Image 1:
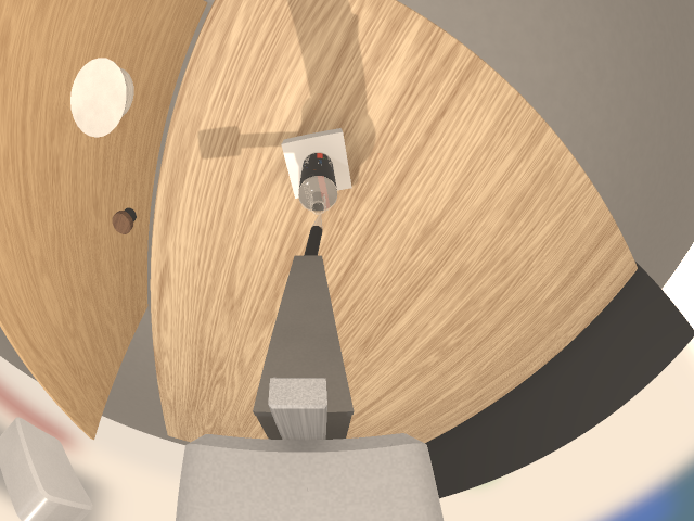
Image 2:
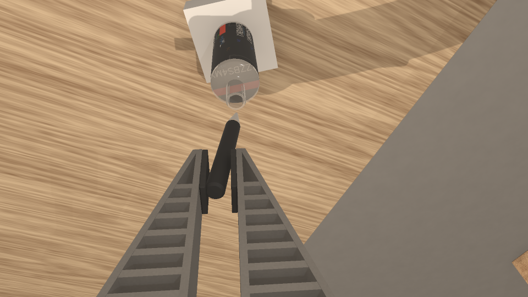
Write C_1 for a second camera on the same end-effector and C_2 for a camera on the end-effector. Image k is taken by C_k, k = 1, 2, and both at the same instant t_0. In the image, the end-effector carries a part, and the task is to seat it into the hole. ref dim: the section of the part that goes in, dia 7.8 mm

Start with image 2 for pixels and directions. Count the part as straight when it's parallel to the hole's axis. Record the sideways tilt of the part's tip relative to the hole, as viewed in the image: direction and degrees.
Right, 7°
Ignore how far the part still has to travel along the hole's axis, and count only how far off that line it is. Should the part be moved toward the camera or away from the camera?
toward the camera
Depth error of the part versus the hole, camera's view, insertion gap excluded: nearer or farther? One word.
farther
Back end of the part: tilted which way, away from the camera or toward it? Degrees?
Toward the camera, 9°
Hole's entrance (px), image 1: (318, 207)
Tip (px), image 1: (320, 215)
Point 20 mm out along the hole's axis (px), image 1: (318, 220)
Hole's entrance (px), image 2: (235, 101)
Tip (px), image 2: (236, 113)
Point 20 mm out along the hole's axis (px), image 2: (236, 119)
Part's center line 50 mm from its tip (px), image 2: (224, 156)
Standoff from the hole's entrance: 11.5 mm
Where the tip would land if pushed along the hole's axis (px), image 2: (236, 103)
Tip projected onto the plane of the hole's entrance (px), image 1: (320, 207)
